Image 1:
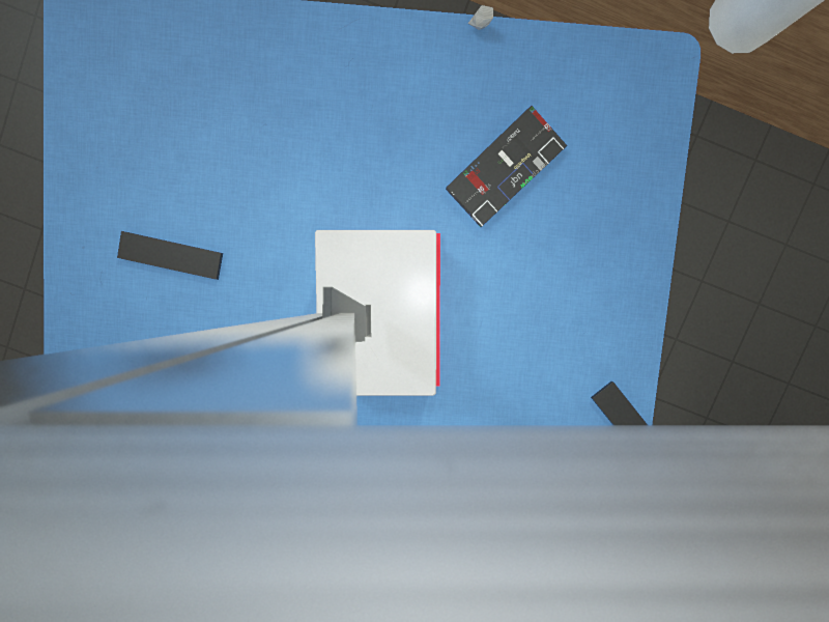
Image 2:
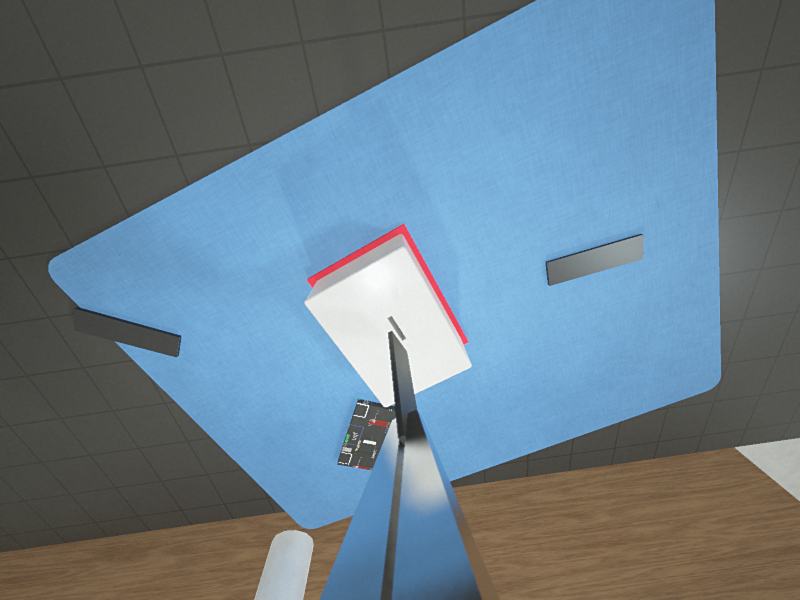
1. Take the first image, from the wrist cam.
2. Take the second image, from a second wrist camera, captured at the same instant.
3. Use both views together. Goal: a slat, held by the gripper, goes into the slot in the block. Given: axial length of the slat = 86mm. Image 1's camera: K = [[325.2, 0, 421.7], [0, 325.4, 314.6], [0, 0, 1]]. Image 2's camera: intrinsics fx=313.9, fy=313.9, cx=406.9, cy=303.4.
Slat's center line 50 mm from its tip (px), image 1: (346, 319)
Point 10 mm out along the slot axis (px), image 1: (365, 322)
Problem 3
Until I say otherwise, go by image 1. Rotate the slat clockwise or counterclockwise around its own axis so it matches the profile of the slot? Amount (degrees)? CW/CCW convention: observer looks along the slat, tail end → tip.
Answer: 0 degrees
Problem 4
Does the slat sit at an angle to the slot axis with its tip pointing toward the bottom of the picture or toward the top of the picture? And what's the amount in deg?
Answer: Down, 8 degrees
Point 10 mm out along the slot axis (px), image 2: (397, 335)
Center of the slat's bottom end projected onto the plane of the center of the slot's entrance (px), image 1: (368, 321)
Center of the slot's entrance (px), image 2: (396, 328)
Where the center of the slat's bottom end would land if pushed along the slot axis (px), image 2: (397, 328)
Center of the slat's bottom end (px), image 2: (397, 342)
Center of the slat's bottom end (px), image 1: (362, 323)
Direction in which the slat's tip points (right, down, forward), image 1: [-0.01, 0.07, 1.00]
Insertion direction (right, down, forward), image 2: [-0.06, -0.41, 0.91]
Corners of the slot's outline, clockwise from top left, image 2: (387, 318), (391, 315), (406, 338), (402, 341)
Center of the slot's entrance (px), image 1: (368, 321)
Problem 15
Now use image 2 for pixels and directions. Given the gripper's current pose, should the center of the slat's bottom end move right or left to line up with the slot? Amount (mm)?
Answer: 0.0 mm
